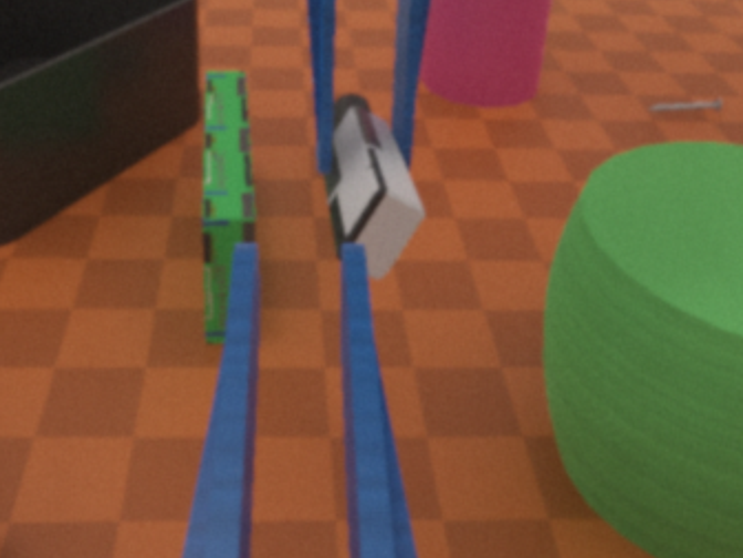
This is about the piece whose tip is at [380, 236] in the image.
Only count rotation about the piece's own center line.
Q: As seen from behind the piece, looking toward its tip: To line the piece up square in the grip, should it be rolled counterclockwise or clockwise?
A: clockwise
